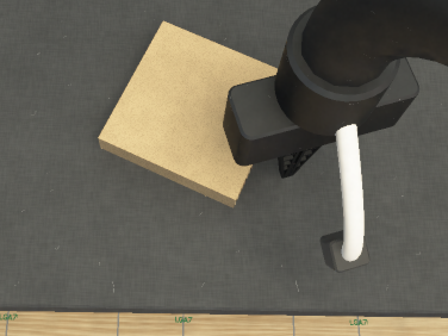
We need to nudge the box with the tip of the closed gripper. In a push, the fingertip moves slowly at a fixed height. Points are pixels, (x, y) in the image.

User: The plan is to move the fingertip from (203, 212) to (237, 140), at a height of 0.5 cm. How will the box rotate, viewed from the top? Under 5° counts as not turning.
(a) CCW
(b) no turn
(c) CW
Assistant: a

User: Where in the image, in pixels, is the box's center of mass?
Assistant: (197, 111)

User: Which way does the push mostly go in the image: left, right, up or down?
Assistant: up
